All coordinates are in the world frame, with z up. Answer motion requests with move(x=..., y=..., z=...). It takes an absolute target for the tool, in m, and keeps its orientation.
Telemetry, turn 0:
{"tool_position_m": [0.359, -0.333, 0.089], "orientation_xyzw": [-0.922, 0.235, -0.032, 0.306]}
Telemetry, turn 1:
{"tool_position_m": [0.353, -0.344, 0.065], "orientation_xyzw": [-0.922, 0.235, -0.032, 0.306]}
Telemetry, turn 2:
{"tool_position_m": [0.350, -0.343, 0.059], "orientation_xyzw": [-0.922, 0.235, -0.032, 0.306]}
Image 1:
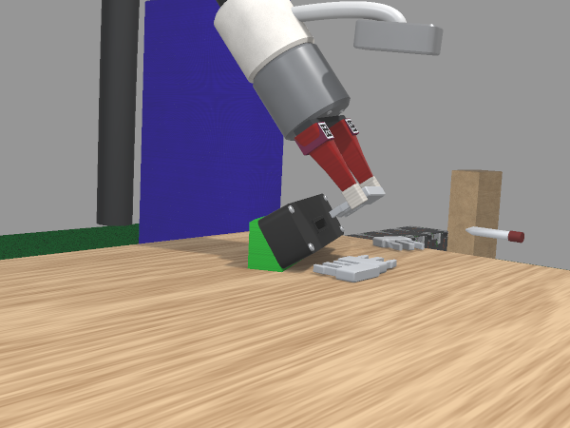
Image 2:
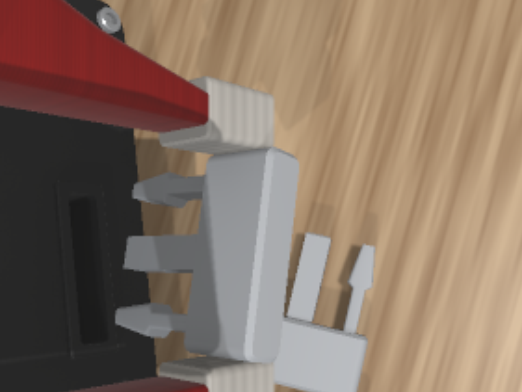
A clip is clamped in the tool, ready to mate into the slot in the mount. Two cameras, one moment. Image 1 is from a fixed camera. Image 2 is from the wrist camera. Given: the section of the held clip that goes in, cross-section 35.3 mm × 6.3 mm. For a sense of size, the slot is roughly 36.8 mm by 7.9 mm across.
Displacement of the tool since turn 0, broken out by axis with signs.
[-0.009, -0.010, -0.030]
